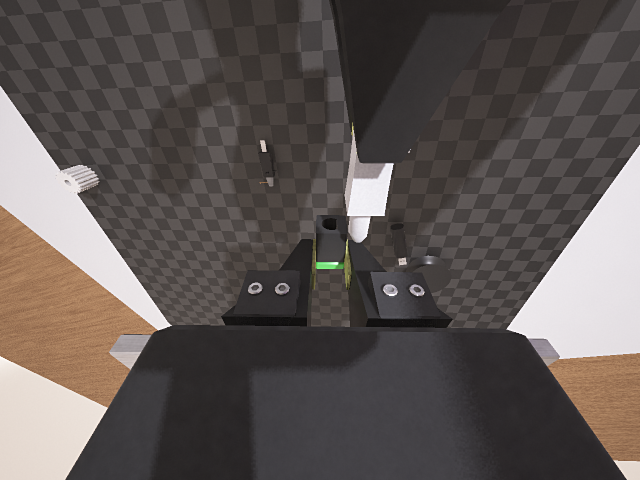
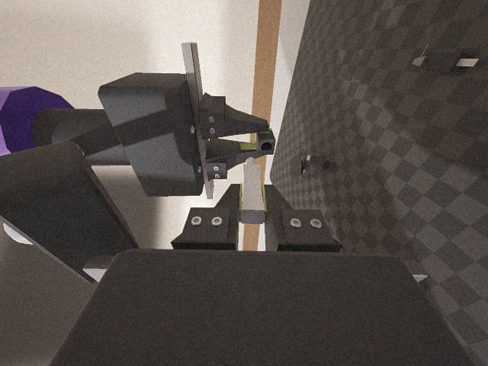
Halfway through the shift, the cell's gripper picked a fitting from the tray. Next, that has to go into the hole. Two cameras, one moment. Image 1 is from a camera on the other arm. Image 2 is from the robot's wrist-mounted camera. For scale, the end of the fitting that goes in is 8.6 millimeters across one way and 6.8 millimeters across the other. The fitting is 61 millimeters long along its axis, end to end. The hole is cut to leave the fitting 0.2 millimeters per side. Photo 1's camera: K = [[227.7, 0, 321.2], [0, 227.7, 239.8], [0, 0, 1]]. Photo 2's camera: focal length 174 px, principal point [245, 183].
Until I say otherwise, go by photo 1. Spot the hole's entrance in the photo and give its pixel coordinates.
[331, 223]
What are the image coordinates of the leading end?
[357, 239]
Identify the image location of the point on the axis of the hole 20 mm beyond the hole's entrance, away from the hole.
[333, 183]
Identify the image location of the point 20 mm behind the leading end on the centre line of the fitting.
[364, 197]
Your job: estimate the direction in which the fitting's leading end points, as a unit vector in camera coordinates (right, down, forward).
[-0.01, 0.72, 0.69]
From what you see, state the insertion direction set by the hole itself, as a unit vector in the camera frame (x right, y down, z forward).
[-0.02, 0.75, 0.66]
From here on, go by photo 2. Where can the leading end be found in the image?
[250, 159]
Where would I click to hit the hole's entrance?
[266, 147]
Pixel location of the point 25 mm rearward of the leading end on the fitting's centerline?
[251, 177]
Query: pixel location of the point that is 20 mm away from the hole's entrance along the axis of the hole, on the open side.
[270, 160]
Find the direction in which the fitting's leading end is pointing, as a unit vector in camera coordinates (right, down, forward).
[0.01, -0.64, 0.77]
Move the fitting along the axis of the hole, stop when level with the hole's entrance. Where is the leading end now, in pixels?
[250, 158]
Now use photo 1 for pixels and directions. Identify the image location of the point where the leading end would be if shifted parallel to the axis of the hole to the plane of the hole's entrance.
[357, 242]
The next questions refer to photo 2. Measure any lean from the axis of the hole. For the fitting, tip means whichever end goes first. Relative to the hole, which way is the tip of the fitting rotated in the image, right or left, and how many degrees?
Right, 3 degrees
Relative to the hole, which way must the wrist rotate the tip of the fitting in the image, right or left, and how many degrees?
Left, 3 degrees
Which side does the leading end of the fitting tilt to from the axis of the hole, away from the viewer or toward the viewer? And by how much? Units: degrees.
1° away
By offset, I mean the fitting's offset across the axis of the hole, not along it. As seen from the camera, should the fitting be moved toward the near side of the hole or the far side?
near
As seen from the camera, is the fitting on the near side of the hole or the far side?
far
